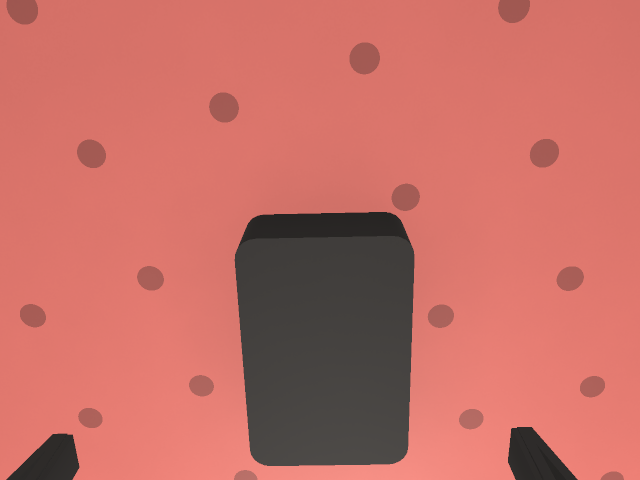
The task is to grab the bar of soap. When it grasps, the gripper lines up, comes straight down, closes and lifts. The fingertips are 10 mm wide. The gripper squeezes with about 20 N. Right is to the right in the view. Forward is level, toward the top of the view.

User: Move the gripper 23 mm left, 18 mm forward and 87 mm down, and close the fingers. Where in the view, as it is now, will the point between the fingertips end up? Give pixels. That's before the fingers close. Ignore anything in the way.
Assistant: (241, 250)

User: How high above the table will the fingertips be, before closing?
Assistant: 3 mm

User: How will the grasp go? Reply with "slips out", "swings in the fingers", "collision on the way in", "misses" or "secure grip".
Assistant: collision on the way in

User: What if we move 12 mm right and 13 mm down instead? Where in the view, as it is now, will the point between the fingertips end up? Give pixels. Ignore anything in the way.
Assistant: (340, 414)
